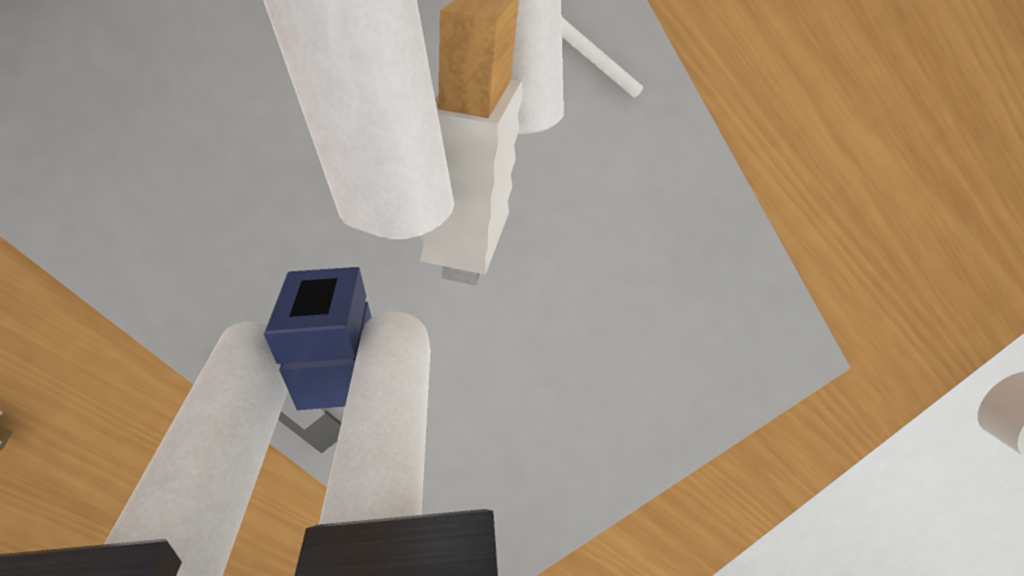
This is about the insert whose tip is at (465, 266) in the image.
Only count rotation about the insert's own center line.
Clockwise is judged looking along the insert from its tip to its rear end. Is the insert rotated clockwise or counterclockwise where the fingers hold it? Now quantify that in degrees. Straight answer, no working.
20° clockwise
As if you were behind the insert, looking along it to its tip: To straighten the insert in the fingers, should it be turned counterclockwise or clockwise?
Clockwise
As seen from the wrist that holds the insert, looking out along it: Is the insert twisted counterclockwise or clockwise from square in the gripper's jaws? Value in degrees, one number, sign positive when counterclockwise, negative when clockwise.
20
